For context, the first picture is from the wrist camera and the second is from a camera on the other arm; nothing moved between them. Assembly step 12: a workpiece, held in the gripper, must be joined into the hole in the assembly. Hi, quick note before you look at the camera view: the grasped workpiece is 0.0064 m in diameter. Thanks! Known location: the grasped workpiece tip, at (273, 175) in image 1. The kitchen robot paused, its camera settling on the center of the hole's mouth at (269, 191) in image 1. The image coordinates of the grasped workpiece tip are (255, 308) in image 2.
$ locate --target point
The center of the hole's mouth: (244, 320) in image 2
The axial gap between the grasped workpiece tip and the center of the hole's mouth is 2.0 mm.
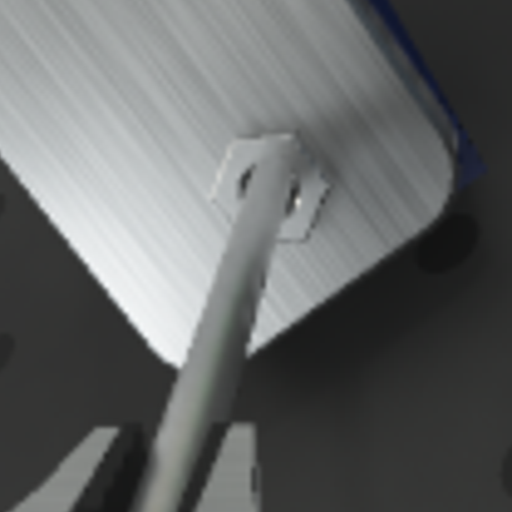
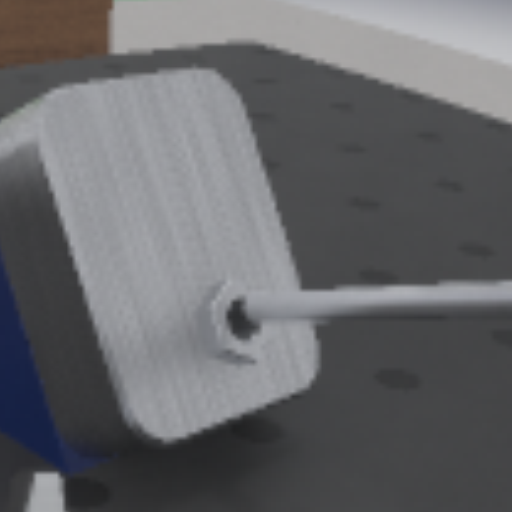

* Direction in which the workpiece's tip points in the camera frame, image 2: [-0.55, -0.08, 0.83]
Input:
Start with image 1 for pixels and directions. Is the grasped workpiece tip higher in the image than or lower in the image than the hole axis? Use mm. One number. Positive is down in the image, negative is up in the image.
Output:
-3
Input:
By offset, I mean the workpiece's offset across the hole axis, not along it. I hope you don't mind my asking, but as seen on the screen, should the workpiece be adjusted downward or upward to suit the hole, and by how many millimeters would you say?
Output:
Downward, 3 mm
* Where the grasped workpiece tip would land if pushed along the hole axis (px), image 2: (249, 310)
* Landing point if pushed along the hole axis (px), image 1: (275, 173)
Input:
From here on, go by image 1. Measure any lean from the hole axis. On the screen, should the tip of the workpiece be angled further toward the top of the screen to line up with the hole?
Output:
No
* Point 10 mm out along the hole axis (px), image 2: (276, 311)
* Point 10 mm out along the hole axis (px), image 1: (261, 202)
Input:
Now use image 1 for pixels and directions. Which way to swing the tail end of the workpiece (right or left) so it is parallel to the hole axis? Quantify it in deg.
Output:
Left, 1°
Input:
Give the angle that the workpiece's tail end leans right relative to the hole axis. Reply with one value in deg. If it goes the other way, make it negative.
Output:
+1
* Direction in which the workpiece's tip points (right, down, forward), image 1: [0.03, -0.49, 0.87]
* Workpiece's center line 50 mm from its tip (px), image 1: (230, 309)
